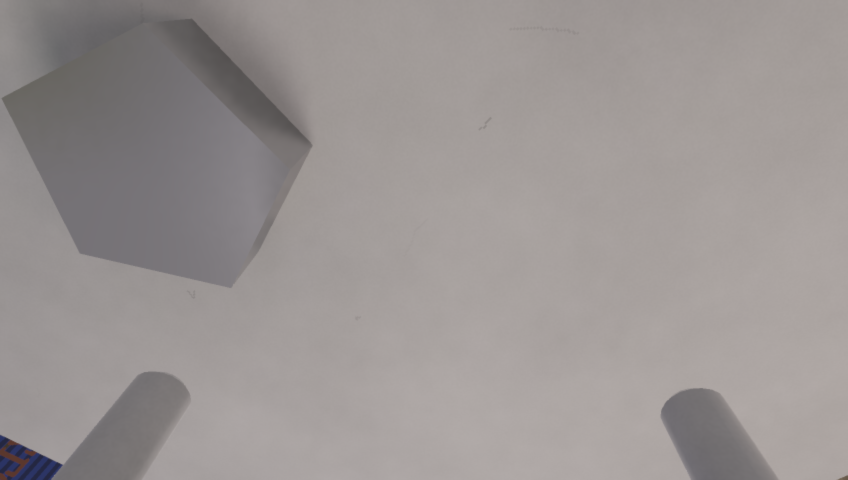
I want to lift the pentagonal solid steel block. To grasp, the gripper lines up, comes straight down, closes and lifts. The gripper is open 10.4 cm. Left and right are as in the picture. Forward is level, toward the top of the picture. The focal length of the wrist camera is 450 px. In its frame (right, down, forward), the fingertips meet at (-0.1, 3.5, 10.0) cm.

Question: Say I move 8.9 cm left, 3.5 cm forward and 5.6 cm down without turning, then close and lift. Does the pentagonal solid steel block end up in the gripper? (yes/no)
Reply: yes

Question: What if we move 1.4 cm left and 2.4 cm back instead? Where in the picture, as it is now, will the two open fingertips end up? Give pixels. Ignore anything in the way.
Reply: (162, 454) and (573, 471)

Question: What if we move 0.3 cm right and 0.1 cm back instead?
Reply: (206, 393) and (669, 408)

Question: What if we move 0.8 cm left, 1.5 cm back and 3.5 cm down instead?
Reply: (237, 335) and (573, 344)
